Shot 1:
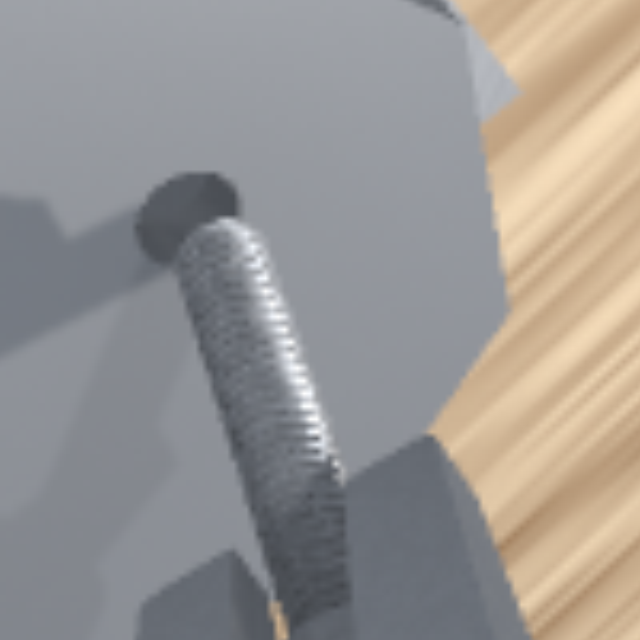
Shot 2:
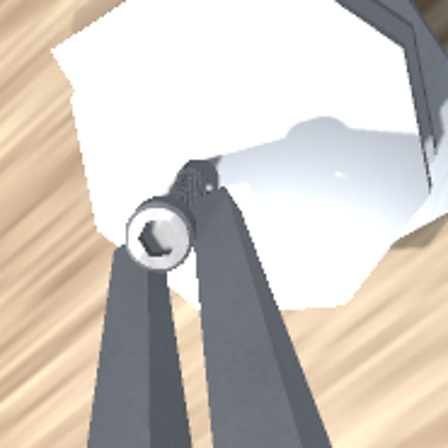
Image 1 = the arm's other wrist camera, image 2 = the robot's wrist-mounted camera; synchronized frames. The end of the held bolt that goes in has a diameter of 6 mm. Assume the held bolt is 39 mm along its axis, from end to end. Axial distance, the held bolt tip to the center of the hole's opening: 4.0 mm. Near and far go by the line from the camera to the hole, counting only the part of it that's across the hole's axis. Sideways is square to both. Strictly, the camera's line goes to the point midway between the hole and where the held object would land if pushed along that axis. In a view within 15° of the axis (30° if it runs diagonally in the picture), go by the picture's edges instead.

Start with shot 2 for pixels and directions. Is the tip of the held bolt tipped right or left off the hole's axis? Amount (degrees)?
8° left

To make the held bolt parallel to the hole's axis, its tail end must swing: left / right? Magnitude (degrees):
8° left

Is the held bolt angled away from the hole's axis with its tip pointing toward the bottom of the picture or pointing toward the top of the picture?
down

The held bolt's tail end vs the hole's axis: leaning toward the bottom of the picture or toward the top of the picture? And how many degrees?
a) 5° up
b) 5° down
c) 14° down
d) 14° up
a

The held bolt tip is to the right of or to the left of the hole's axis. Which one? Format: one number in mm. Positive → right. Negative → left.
-1

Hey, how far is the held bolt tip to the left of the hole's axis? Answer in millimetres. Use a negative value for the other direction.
1

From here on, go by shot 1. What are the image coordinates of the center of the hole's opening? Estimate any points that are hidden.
x=188, y=219

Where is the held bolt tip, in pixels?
x=219, y=254

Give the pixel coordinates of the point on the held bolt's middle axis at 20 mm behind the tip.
x=295, y=482

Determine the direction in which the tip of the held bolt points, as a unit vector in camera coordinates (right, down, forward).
[-0.18, -0.53, 0.83]

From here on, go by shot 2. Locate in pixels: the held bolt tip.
x=189, y=183

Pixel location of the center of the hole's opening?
x=199, y=178

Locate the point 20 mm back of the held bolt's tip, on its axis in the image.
x=175, y=208

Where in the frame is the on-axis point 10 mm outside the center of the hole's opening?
x=184, y=194

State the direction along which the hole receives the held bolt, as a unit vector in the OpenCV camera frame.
[0.31, -0.09, 0.95]

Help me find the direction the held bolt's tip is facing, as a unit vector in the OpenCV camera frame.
[0.18, 0.00, 0.98]

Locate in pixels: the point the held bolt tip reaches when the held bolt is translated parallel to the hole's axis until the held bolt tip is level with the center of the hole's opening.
x=195, y=177

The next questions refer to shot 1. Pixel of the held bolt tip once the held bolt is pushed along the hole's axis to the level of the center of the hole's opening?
x=197, y=219
